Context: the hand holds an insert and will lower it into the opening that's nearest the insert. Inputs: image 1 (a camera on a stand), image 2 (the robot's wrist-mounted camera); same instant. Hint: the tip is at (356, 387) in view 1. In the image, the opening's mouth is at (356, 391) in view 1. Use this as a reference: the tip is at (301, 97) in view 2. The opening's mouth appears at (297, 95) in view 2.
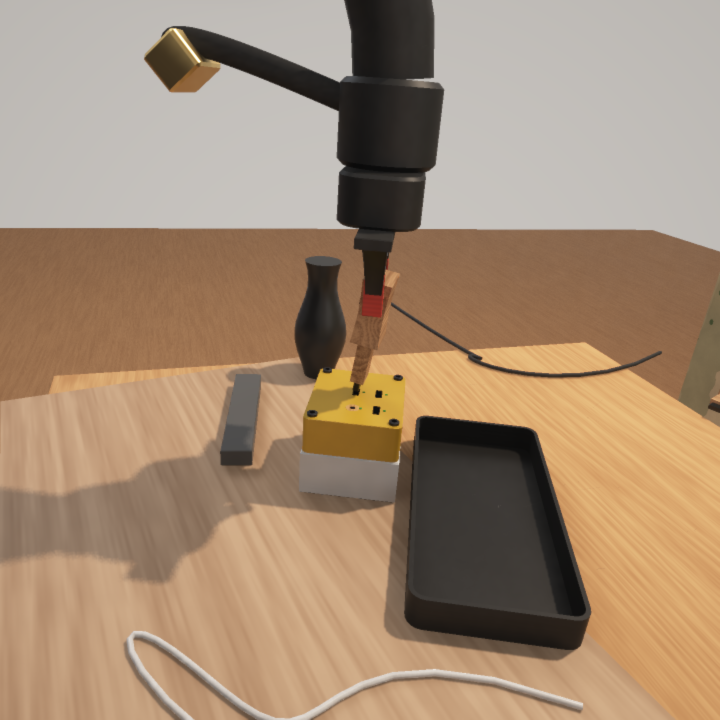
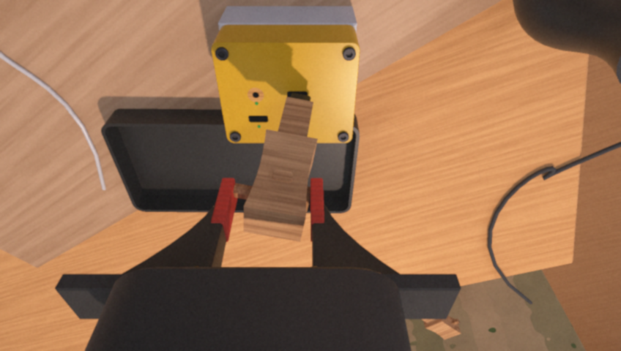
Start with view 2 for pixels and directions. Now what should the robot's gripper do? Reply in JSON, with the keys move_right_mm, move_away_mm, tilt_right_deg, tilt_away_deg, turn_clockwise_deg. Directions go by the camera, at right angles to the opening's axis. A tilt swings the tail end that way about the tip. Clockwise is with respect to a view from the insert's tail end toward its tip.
{"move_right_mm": -2.0, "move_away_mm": 0.0, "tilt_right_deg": 6, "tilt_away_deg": -8, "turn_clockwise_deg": -8}

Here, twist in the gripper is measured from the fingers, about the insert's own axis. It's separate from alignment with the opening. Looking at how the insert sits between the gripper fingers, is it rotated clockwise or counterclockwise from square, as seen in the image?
Clockwise

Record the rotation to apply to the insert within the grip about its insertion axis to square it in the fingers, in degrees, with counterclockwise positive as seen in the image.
+8°

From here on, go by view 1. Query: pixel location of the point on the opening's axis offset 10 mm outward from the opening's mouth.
(357, 378)

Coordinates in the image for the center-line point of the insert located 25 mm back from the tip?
(363, 356)

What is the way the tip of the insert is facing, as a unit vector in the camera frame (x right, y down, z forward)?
[-0.19, 0.83, 0.52]

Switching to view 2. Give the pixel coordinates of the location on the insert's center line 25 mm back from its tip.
(294, 127)

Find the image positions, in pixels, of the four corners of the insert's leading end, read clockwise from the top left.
(292, 92), (310, 96), (309, 101), (291, 98)

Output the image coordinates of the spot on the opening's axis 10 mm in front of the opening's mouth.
(296, 104)

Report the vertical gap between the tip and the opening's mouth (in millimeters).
2.4

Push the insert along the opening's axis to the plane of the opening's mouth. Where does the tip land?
(301, 95)

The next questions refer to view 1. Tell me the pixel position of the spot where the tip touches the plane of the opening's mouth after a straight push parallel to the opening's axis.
(356, 390)

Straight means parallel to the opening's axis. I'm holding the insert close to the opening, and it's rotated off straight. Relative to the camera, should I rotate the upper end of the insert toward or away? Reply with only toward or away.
away

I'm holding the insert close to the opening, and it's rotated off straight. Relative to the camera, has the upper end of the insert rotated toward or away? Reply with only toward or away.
toward
